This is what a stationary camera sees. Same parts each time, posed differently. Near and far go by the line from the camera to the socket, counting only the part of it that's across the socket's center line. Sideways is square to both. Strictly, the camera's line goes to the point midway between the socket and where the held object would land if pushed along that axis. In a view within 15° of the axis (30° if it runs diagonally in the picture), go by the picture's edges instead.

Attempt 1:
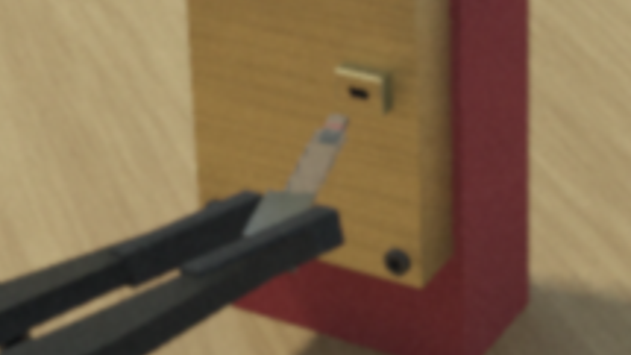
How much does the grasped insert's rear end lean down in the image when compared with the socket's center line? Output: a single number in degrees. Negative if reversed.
11
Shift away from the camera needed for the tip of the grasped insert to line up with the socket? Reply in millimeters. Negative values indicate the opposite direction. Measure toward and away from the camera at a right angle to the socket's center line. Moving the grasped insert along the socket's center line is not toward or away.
1.3

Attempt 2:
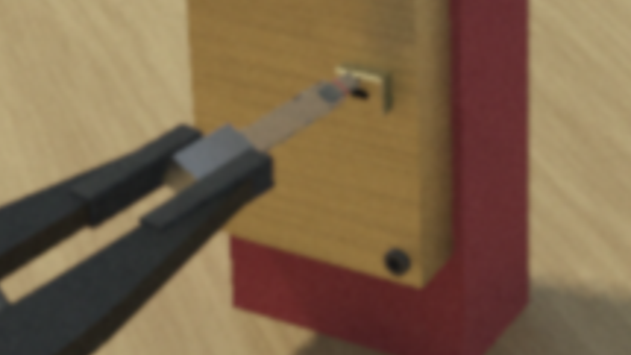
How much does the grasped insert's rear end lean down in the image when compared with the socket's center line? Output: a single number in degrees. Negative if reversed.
-5

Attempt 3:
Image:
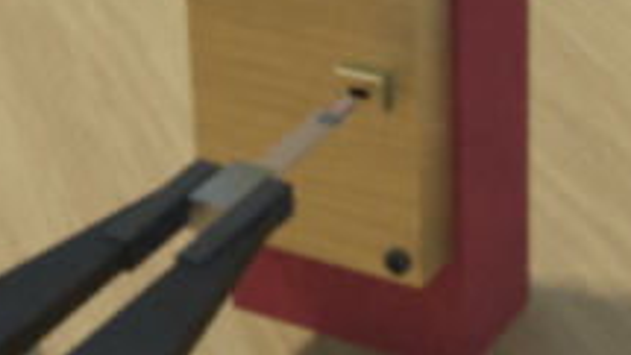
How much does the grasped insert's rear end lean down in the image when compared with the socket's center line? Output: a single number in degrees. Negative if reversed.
0
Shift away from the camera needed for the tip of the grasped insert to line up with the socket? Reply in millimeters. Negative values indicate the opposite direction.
0.0

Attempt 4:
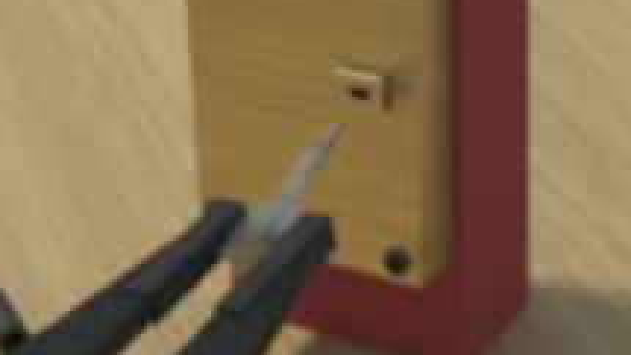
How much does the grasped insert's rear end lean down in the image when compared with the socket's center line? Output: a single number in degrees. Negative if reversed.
9
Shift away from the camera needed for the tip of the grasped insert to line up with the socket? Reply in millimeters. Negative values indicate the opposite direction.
-2.4

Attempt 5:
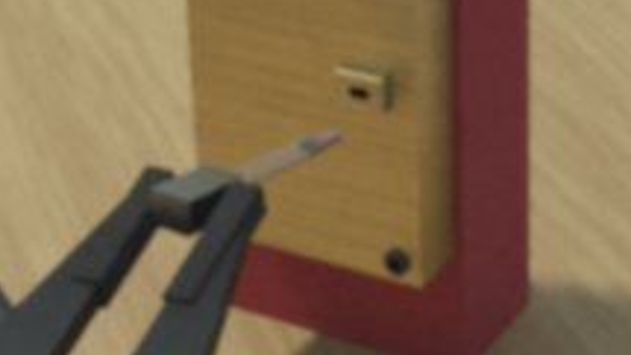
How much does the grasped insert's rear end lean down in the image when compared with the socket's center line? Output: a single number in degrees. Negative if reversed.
-10
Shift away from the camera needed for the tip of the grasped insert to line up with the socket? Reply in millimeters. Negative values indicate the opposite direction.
-3.7

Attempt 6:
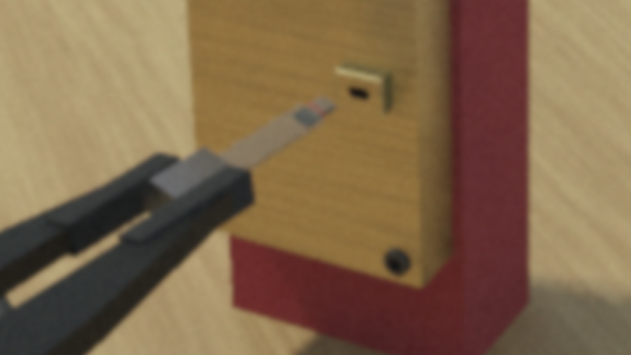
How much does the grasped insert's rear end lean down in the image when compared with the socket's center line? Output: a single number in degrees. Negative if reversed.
-5
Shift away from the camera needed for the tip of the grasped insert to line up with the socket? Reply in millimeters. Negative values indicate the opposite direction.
-1.9

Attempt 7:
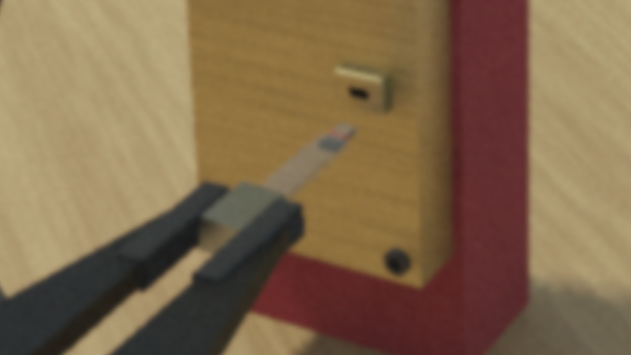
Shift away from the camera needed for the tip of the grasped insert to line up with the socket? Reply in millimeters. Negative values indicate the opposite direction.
-6.3

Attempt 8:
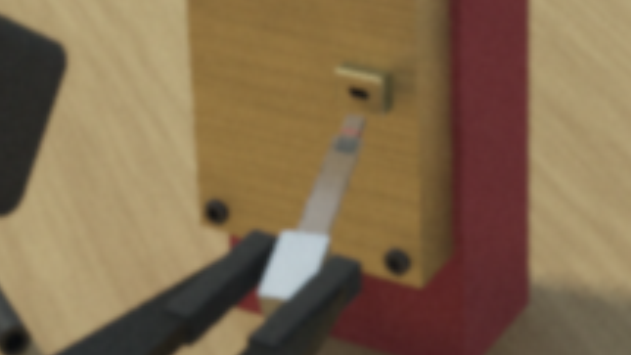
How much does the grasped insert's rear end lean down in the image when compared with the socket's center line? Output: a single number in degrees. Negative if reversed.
20
